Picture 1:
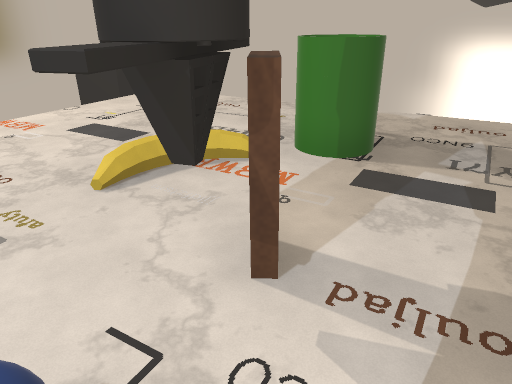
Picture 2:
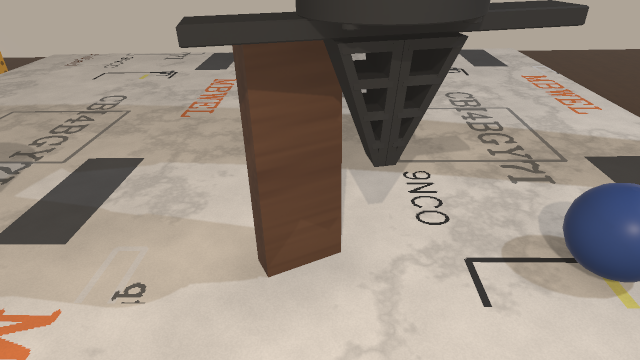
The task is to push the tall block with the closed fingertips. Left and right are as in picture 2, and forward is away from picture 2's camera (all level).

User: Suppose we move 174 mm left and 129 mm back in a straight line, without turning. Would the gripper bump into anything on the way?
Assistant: No
